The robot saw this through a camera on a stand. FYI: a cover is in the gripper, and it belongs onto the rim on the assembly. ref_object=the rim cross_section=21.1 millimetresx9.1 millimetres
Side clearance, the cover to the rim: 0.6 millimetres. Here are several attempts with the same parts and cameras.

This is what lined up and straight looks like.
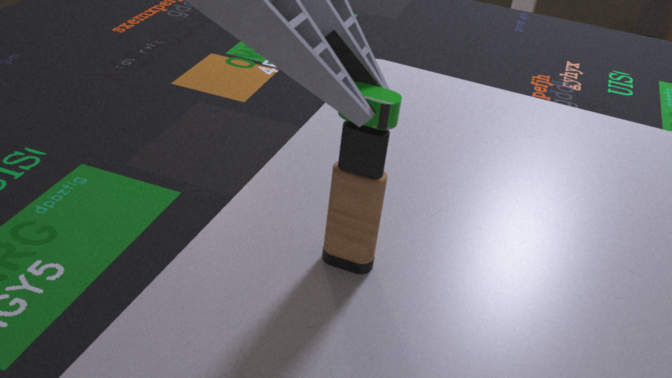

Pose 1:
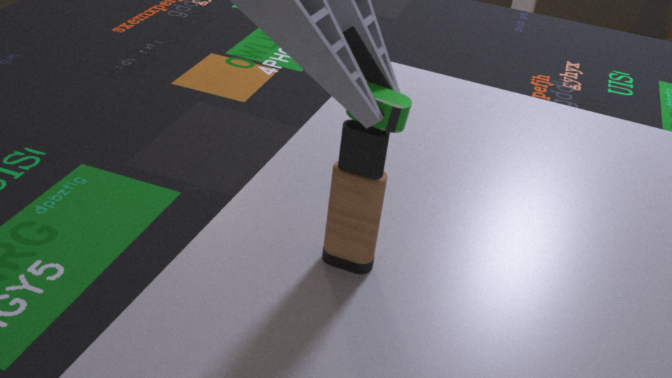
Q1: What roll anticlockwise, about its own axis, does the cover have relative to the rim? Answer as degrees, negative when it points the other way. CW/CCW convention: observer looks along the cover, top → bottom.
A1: 1.8
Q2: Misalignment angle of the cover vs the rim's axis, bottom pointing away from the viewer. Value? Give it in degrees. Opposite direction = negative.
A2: 0.9
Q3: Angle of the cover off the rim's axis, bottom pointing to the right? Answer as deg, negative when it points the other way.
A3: -6.1
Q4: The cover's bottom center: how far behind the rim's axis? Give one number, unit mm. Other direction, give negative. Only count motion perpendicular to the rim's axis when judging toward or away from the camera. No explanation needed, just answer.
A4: -0.7
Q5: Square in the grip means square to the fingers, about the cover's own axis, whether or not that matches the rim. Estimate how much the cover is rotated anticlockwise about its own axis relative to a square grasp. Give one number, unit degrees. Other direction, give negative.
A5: 3.7
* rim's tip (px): [366, 128]

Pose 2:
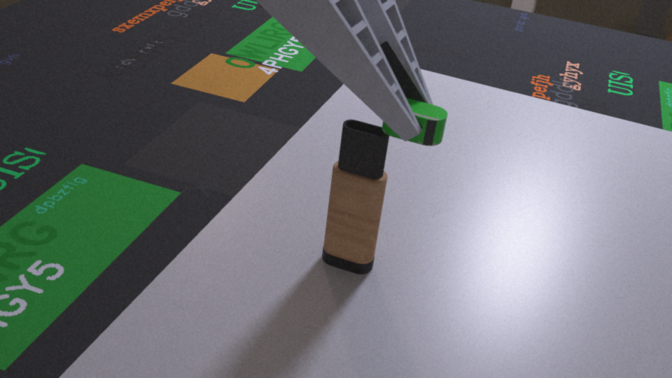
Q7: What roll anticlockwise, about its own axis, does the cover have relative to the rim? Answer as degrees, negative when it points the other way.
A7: 0.0
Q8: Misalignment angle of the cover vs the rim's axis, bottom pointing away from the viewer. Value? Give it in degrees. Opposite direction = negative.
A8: -0.1
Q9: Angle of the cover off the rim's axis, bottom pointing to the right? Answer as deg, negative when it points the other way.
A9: 0.0
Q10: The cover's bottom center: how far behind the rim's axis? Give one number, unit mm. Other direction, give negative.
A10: -4.0
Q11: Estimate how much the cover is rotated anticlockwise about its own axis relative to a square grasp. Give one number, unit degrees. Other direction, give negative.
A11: -0.2
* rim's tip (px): [366, 128]

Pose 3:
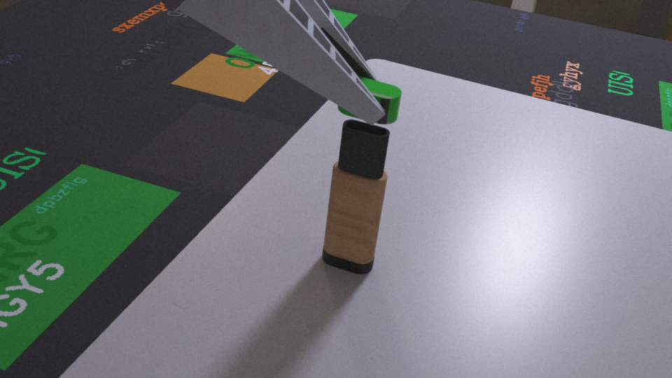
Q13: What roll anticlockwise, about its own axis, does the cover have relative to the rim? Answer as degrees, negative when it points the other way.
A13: 0.0
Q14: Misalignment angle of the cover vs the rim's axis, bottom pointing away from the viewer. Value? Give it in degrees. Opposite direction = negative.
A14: 0.6
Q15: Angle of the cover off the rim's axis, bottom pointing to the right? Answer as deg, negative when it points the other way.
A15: 0.2
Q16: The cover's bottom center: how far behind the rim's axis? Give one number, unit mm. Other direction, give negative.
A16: 0.2
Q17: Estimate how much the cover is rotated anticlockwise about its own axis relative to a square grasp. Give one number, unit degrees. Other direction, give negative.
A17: -21.7
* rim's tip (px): [366, 128]

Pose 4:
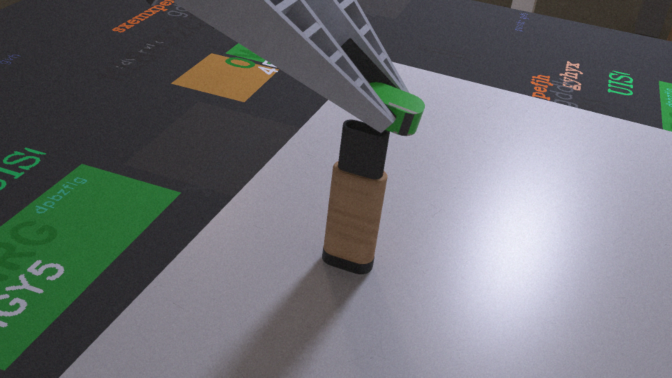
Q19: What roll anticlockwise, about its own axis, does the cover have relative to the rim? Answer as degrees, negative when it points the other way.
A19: 3.3
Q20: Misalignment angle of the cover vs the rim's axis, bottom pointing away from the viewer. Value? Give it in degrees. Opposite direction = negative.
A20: 8.8
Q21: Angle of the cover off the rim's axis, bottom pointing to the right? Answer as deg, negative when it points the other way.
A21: -7.1
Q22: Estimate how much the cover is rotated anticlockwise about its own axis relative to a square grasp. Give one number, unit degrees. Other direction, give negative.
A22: 3.9
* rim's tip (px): [366, 128]

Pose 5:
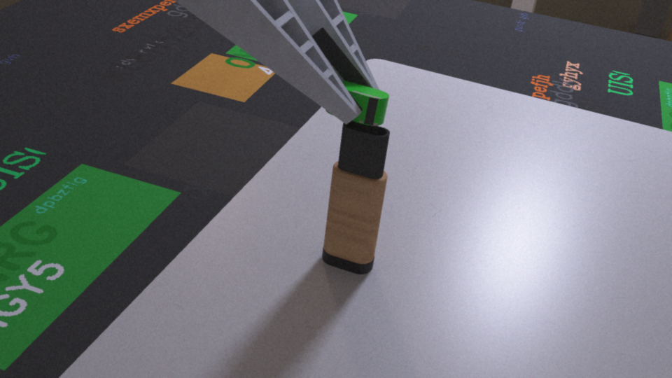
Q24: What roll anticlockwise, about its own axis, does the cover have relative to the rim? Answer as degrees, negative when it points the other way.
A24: 0.0
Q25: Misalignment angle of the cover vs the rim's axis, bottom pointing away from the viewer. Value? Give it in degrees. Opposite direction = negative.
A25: -9.7
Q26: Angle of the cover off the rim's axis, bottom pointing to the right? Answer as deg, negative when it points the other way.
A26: -3.4
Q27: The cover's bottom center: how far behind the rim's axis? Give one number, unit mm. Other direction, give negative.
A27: 2.8
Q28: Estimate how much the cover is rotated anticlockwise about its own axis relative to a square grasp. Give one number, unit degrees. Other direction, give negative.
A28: -0.1
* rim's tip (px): [366, 128]

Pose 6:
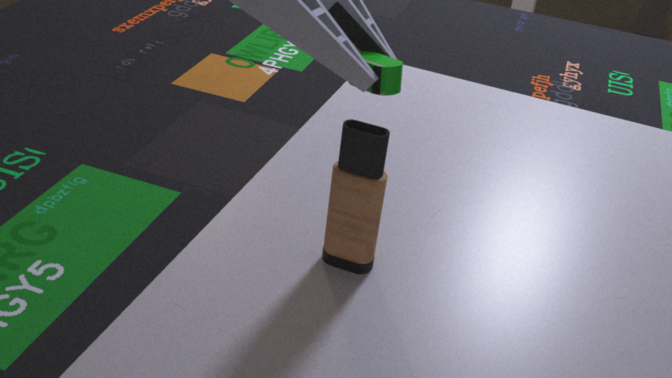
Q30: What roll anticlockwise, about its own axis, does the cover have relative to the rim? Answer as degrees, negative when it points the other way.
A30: -31.4
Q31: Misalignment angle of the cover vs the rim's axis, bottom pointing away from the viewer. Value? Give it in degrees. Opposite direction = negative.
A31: -7.9
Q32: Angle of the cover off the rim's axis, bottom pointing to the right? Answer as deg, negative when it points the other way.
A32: 4.7
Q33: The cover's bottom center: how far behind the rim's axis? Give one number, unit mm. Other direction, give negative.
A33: 6.3
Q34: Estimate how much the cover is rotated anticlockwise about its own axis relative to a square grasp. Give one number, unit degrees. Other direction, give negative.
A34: -31.4
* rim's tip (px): [366, 128]

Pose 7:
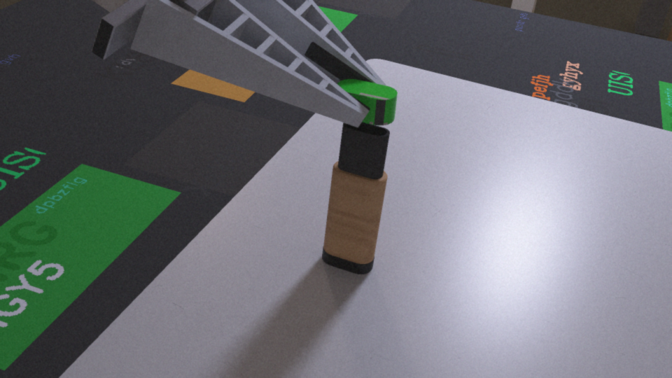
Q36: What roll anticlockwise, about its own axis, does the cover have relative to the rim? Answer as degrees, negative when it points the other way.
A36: 0.0
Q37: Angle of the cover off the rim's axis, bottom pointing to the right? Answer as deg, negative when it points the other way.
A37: 2.8
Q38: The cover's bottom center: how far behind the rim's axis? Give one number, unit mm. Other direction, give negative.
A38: 1.9
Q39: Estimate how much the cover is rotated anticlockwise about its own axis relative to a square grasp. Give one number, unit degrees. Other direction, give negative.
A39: -0.6
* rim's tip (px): [366, 128]
